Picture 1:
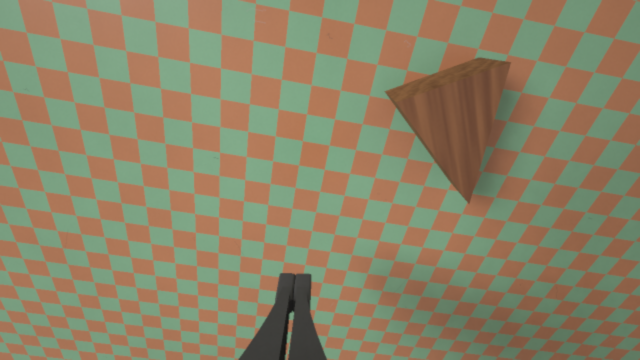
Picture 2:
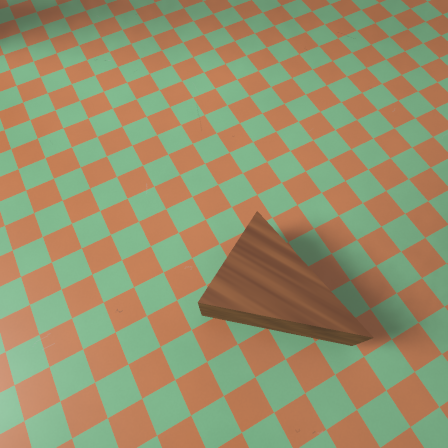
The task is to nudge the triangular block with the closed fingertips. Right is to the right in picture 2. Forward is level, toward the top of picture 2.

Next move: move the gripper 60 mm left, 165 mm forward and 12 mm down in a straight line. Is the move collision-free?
Yes.
